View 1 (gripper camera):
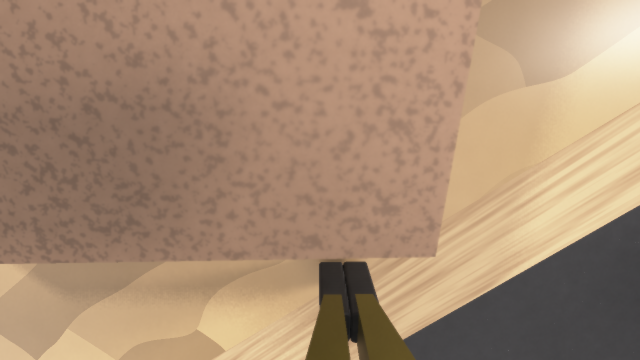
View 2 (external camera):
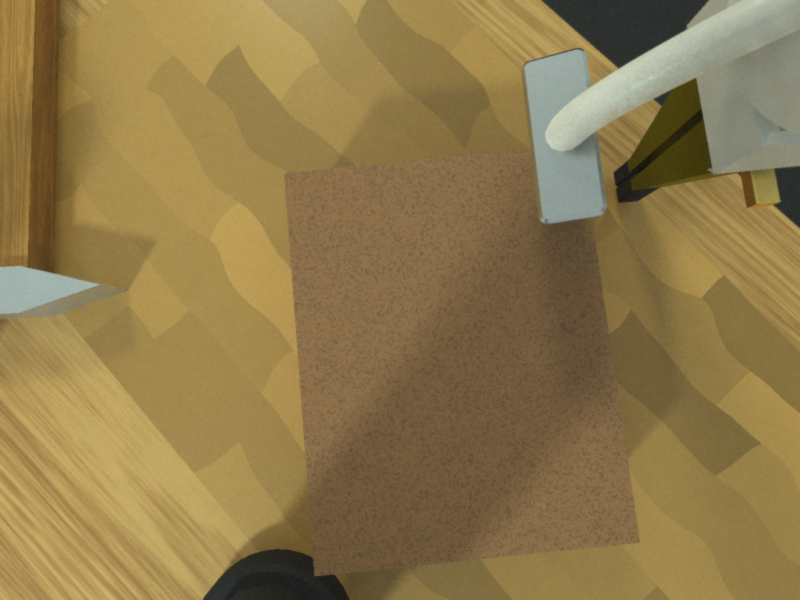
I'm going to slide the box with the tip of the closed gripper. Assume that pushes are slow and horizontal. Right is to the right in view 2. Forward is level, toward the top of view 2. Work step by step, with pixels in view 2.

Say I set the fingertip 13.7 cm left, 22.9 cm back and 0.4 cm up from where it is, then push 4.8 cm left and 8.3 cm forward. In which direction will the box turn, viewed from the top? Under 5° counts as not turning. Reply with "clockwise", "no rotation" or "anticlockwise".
Center of mass: (448, 349)
Path: (404, 581) to (320, 428)
Looking along the push, its line passes 8.5 cm left of the center of mass.
Pushing on the left turns it clockwise.
Answer: clockwise
